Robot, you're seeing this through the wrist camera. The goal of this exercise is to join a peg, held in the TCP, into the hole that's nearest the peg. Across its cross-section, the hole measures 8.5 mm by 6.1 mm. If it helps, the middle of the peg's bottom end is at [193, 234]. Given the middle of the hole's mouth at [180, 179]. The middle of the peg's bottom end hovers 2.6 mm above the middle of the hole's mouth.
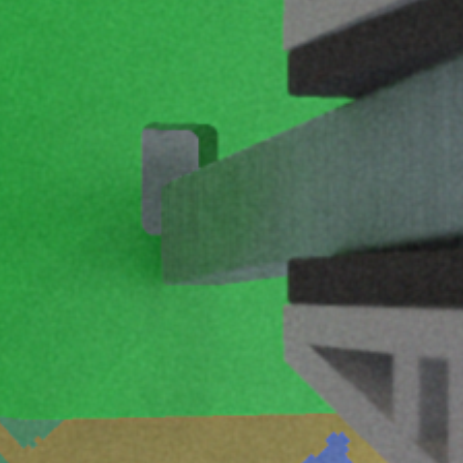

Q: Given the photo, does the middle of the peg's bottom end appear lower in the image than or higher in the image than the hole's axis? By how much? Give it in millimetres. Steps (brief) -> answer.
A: Tip at [193, 234], hole at [180, 179]
Gap along the axis ≈ 2.6 mm
Pushed straight in, it lands at [181, 236]
Its miss has a component of 56.5 px down in the image
Scale that way ≈ 13.22 px/mm
Offset = 56.5 / 13.22 = 4.3 mm
So: lower, 4.3 mm

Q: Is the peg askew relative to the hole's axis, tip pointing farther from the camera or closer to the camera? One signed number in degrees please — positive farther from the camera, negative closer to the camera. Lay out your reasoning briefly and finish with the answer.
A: Tip at [193, 234]
30 mm back along its center line: [371, 185]
If it were straight, that would be at [400, 211]
The difference has a component of 23.7 px closer to the camera
At about 18.17 px/mm, that's 23.7 / 18.17 = 1.3 mm
Its tail end leans asin(1.3 / 30) = 2° that way, so its tip points farther from the camera
So: +2

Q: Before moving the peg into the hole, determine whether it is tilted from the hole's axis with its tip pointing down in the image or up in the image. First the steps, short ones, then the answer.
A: Tip at [193, 234]
30 mm back along its center line: [371, 185]
If it were straight, that would be at [400, 211]
The difference has a component of 31.0 px up in the image
At about 19.8 px/mm, that's 31.0 / 19.8 = 1.6 mm
Its tail end leans asin(1.6 / 30) = 3° that way, so its tip points down in the image
So: down

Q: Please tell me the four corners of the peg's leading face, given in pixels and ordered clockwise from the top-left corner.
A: [159, 184], [225, 185], [227, 285], [160, 285]

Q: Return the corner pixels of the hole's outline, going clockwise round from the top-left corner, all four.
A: [141, 121], [218, 124], [218, 235], [141, 234]

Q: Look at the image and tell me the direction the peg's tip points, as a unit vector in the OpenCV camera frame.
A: [-0.15, 0.04, 0.99]
